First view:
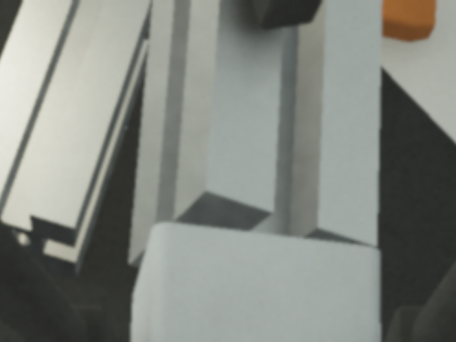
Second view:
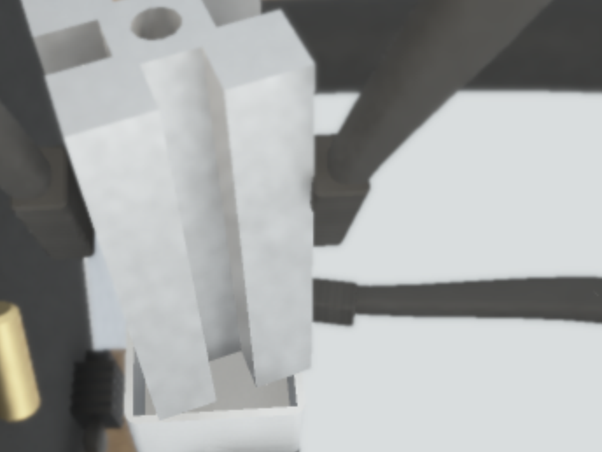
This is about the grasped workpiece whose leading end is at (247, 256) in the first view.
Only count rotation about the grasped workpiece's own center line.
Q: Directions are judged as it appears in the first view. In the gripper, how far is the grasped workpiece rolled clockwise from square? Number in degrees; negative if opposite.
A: 15.8

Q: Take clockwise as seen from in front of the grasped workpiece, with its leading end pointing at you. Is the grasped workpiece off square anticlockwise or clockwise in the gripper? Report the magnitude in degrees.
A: 15.8 degrees clockwise
